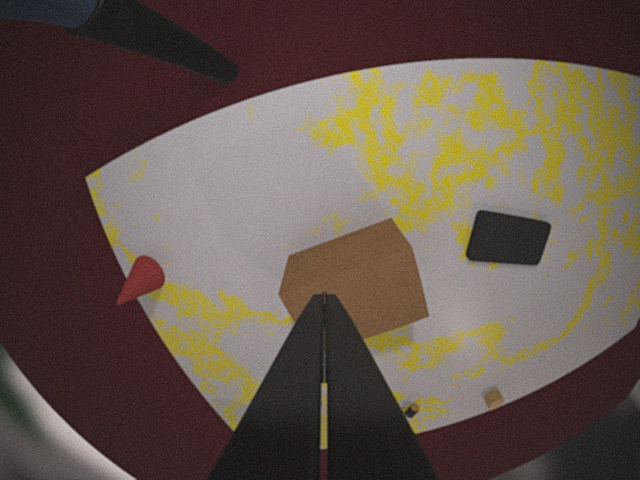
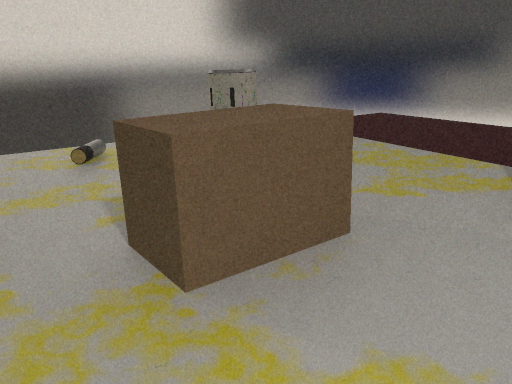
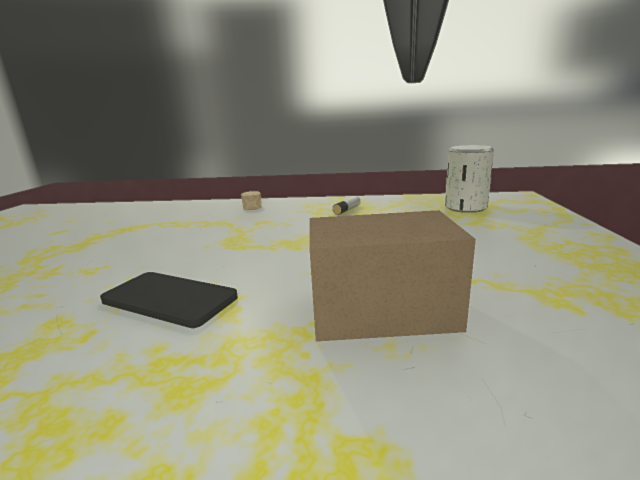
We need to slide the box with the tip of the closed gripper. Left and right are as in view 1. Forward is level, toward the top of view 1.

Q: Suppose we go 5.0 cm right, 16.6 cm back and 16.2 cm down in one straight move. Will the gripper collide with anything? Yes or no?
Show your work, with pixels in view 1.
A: Path of the gripper's tip: (324, 301) to (362, 334)
Height above the table: 20.0 cm to 3.8 cm
After 16.7 cm, a finger hits the box at (356, 334).
Answer: Yes
